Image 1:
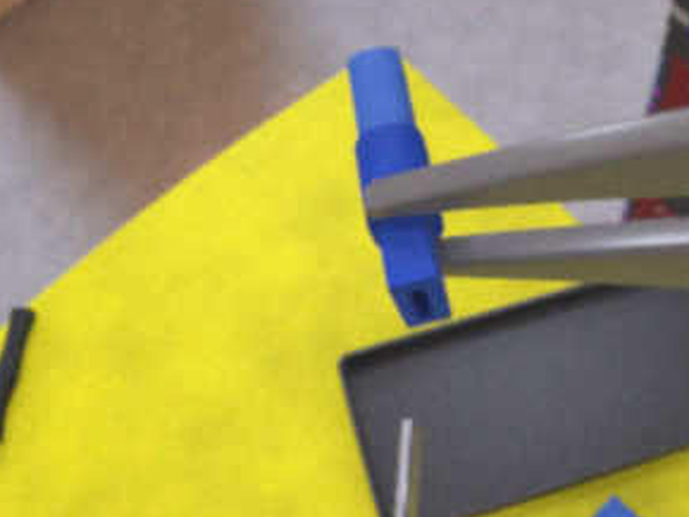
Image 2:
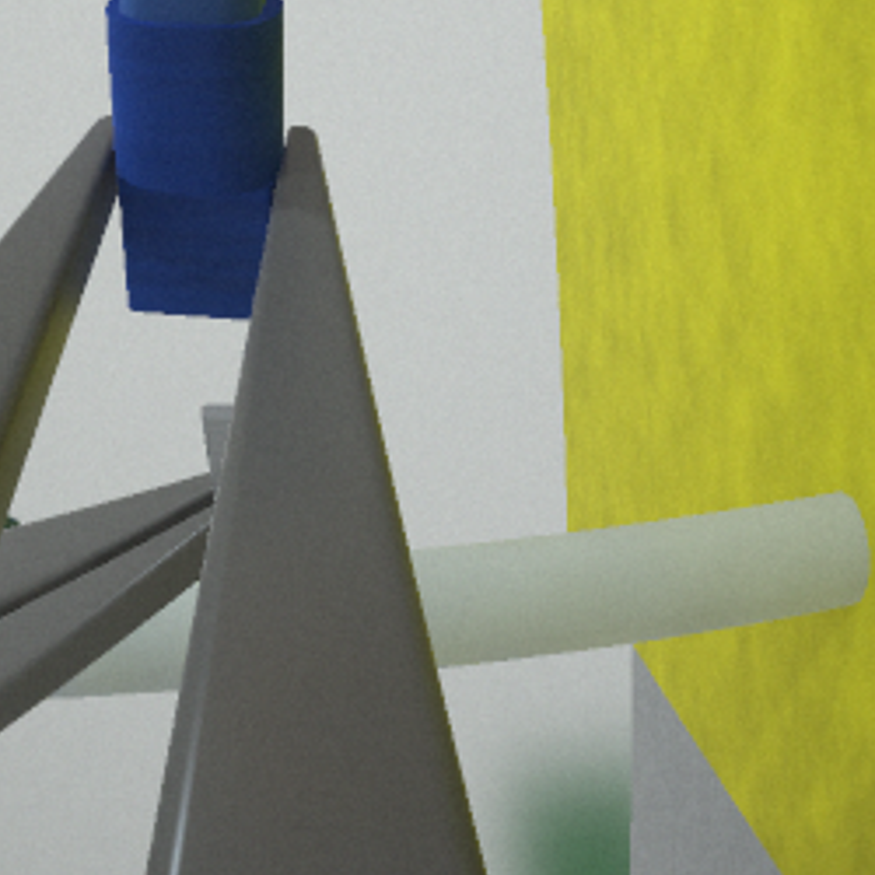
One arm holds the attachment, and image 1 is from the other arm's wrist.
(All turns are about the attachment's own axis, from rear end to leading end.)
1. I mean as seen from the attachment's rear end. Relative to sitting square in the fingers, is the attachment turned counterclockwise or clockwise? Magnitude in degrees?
0.0°

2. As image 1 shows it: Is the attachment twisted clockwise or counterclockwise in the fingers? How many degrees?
0.0°

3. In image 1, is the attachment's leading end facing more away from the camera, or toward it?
toward
